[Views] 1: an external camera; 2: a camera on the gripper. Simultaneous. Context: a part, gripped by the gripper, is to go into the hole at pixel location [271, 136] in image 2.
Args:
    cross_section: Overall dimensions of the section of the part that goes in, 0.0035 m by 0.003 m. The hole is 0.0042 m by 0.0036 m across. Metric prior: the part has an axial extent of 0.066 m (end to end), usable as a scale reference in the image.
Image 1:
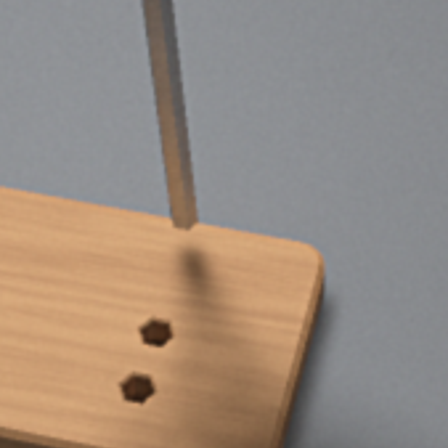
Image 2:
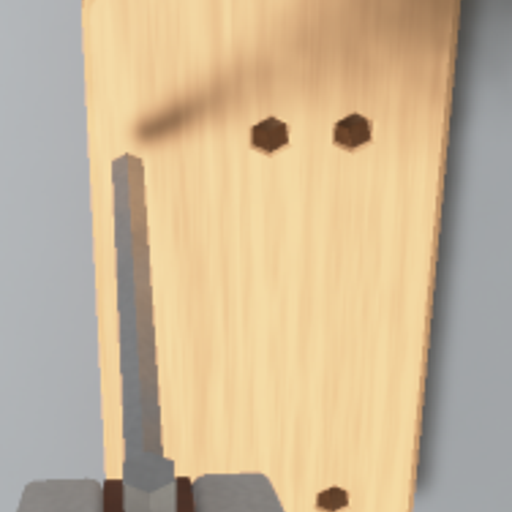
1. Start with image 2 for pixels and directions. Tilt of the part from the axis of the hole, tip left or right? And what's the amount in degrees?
0°

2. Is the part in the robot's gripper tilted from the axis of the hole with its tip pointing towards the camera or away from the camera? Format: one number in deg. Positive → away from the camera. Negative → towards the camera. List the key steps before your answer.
Tip at (127,166)
30 mm back along its center line: (139,373)
If it were straight, that would be at (137,363)
The difference has a component of 10.4 px away from the camera
At about 9.49 px/mm, that's 10.4 / 9.49 = 1.1 mm
Its tail end leans asin(1.1 / 30) = 2° that way, so its tip points towards the camera
Final answer: -2
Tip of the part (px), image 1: (184,220)
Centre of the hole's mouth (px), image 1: (156,332)
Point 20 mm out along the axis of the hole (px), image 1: (146,229)
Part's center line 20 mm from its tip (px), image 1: (171,111)
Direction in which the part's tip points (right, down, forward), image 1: [0.02, 0.64, 0.77]
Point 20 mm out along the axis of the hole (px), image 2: (292,254)
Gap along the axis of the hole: 4.1 mm
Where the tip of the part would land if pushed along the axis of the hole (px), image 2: (126,143)
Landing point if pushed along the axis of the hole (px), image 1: (186,241)
